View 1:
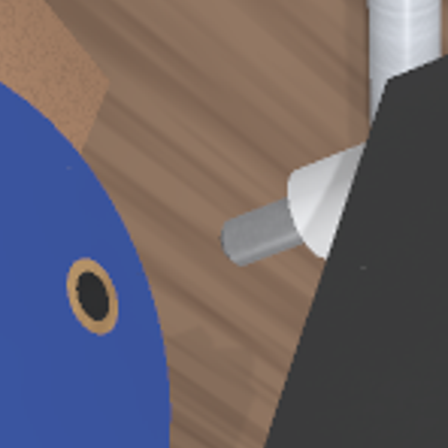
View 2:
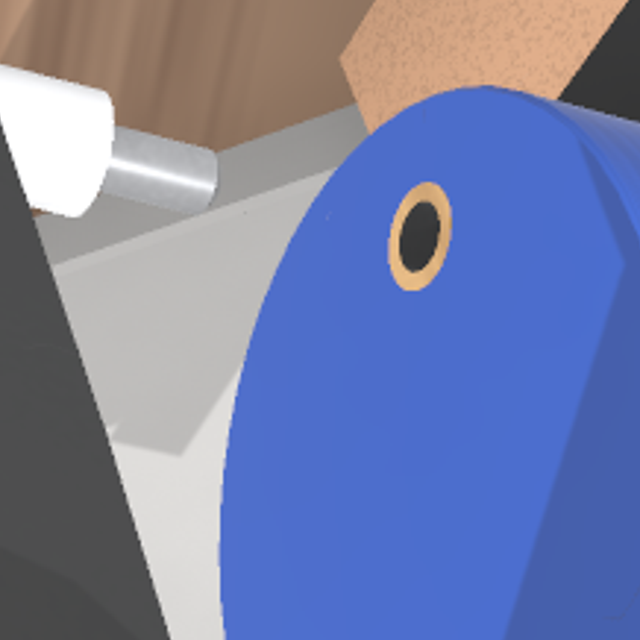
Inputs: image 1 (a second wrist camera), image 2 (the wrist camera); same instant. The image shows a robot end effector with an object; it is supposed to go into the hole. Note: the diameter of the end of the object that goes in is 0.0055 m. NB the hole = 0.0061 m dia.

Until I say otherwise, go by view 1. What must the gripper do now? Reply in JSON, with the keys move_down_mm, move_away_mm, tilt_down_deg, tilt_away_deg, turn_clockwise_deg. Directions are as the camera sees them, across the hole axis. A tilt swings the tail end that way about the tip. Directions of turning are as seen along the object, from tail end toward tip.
{"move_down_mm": -0.2, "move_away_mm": 0.1, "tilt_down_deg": 0, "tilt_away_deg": 0, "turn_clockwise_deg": 0}
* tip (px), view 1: (229, 245)
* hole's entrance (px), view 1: (93, 296)
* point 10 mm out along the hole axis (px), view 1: (163, 269)
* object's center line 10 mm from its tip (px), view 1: (304, 216)
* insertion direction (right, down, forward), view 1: [-0.89, 0.36, 0.27]
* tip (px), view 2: (211, 184)
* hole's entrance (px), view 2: (419, 236)
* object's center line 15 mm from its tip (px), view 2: (40, 141)
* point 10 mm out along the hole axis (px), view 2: (311, 209)
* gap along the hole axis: 19.2 mm
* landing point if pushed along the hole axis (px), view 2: (420, 236)
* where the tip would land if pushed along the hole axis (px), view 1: (93, 297)
